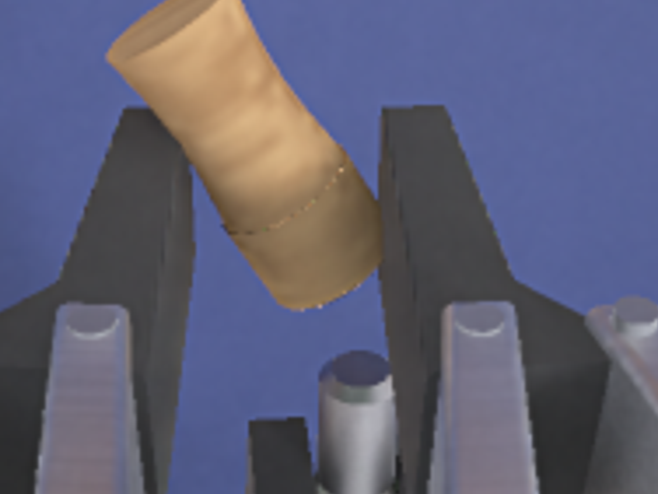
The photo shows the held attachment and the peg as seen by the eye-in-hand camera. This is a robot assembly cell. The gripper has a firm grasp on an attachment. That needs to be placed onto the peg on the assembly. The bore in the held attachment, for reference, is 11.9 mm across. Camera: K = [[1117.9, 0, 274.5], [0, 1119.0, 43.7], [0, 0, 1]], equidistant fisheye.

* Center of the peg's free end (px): [360, 368]
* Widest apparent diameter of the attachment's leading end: 139 px
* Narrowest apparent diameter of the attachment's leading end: 65 px
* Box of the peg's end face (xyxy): [331, 350, 390, 387]
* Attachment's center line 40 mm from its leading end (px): [170, 21]
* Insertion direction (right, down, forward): [0.01, 0.92, 0.39]
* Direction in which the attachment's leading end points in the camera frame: [0.52, 0.80, 0.30]
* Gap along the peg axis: 13.8 mm
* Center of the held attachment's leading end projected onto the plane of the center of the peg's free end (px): [332, 341]
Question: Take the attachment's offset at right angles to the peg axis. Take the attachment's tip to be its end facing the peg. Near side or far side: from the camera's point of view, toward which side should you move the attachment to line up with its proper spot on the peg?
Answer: Near side
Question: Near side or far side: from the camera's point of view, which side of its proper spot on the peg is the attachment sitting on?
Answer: Far side
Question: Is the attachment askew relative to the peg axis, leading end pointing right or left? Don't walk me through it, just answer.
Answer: Right
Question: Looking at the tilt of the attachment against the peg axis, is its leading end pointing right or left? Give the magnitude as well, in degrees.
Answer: Right, 31.0°
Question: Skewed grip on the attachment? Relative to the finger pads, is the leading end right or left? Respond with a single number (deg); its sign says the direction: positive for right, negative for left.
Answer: 30.8
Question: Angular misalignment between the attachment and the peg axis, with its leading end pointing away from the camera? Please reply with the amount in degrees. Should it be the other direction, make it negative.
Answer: -0.5
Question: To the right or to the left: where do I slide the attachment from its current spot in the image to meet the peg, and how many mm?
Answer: To the right, 4.1 mm
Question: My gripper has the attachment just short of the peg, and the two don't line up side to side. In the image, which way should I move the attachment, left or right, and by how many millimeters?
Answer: Right, 4.1 mm
